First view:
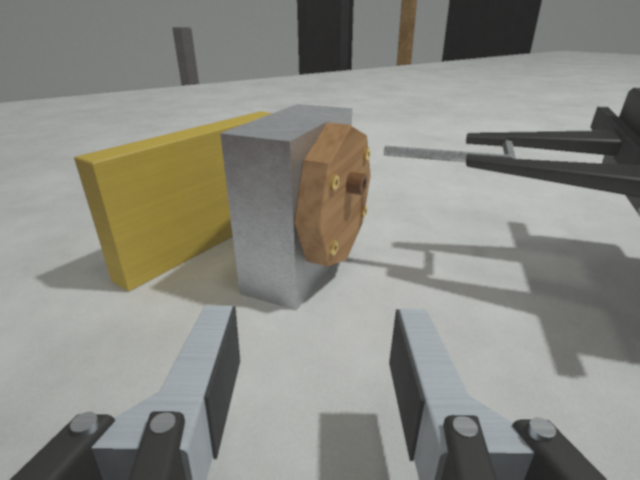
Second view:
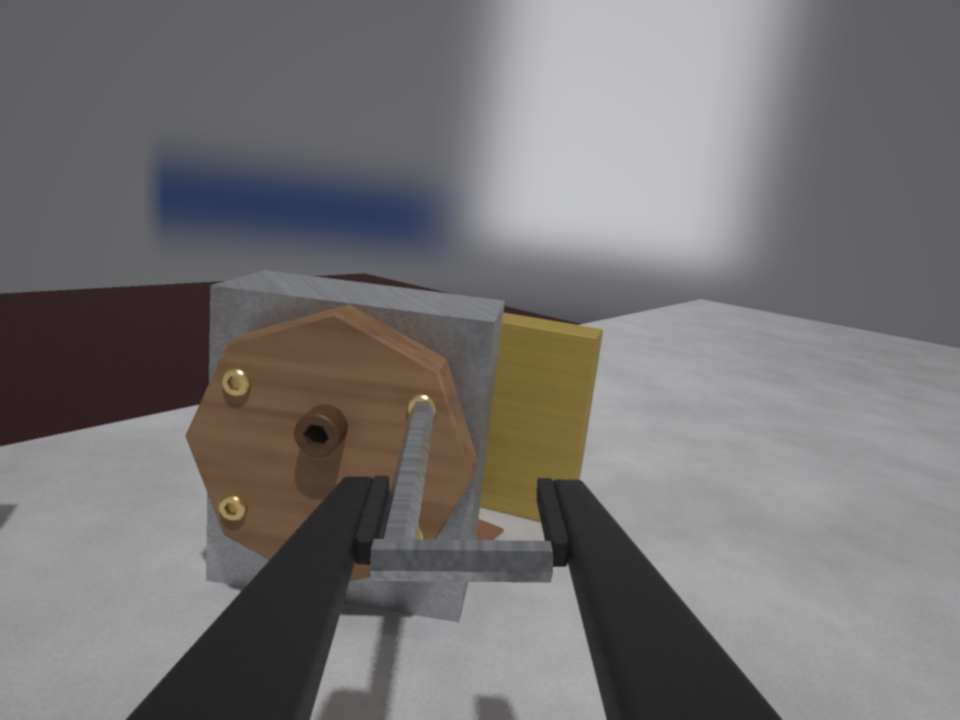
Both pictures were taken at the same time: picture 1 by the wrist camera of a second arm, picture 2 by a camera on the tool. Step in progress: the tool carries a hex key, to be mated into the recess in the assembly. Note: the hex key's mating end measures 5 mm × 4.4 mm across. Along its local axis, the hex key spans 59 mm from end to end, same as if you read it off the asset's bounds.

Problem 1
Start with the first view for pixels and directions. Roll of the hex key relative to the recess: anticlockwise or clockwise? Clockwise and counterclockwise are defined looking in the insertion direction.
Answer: Anticlockwise
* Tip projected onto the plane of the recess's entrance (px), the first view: [380, 150]
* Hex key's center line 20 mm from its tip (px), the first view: [426, 154]
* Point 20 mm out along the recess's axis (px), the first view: [408, 191]
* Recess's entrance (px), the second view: [315, 436]
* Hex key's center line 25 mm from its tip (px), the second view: [412, 459]
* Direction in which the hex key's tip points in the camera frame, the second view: [-0.02, -0.25, 0.97]
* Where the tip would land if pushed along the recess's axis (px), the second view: [424, 408]
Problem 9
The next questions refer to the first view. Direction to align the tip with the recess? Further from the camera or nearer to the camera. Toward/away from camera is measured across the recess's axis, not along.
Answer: Nearer
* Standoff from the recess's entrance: 2 mm
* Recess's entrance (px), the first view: [364, 184]
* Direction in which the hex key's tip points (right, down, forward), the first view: [-0.96, -0.13, 0.25]
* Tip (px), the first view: [384, 150]
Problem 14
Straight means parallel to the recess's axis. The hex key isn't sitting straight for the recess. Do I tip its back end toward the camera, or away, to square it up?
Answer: Toward
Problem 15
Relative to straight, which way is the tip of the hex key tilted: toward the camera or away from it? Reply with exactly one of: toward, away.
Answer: toward
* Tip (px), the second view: [422, 411]
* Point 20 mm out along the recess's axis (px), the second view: [279, 473]
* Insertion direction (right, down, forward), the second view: [0.11, -0.23, 0.97]
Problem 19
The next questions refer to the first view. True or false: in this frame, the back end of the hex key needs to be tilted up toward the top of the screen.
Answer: False
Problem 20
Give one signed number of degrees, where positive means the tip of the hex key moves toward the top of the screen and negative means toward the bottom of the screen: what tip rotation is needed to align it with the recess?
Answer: 2
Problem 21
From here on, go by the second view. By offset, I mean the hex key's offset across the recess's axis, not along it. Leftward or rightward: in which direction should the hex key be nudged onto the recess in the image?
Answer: Leftward
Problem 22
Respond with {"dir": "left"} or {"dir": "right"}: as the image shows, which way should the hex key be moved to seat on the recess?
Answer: {"dir": "left"}
